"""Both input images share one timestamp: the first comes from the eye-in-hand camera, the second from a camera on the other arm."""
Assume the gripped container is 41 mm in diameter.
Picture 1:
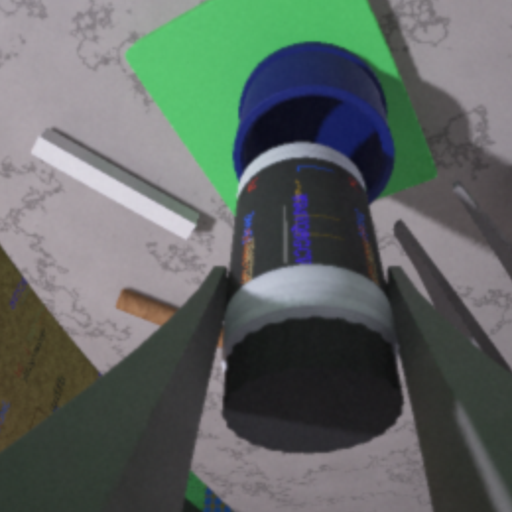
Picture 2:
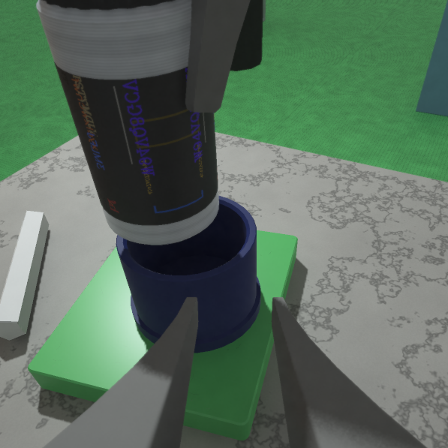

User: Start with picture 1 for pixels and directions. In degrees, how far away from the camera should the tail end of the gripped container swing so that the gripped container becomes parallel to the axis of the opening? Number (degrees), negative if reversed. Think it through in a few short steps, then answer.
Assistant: Leading end at (301, 194)
50 mm back along its center line: (307, 312)
If it were straight, that would be at (299, 310)
The difference has a component of 2.8 px away from the camera
At about 2.68 px/mm, that's 2.8 / 2.68 = 1.0 mm
Its tail end leans asin(1.0 / 50) = 1° that way, so its leading end points towards the camera
Answer: -1

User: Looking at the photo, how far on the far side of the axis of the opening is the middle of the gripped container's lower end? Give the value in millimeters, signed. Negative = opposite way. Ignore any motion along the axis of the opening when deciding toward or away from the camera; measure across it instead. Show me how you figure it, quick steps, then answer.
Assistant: Picture 1: leading end at (301, 194), opening at (313, 161)
Picture 2: leading end at (163, 210), opening at (186, 231)
Let g be the gap along the axis, d the offset away from picture 1's camera, and s the offset to the right in picture 1
s ≈ -4.1 mm
In picture 1 it looks 10.7 mm out along the axis: 0.51 g + 0.86 d + 0.02 s = 10.7
In picture 2 it looks 8.5 mm out along the axis: 0.79 g - 0.38 d - 0.48 s = 8.5
Solving: g = 11.1 mm, d = 5.9 mm
Answer: +5.9

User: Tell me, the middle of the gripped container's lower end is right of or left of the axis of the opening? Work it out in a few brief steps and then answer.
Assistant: Leading end at (301, 194), opening at (313, 161)
Gap along the axis ≈ 11.1 mm
Pushed straight in, it lands at (301, 176)
Its miss has a component of 12.2 px left
Scale that way ≈ 2.96 px/mm
Offset = 12.2 / 2.96 = 4.1 mm
Answer: left

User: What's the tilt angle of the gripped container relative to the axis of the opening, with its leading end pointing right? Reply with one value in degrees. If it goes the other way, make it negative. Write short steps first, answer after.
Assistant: Leading end at (301, 194)
50 mm back along its center line: (307, 312)
If it were straight, that would be at (299, 310)
The difference has a component of 8.1 px right
At about 4.02 px/mm, that's 8.1 / 4.02 = 2.0 mm
Its tail end leans asin(2.0 / 50) = 2° that way, so its leading end points left
Answer: -2
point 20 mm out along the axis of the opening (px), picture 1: (314, 195)
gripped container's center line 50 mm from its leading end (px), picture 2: (136, 64)
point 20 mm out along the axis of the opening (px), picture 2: (179, 186)
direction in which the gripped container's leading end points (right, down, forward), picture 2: [0.02, 0.66, 0.75]
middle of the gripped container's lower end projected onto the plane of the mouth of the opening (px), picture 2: (168, 234)
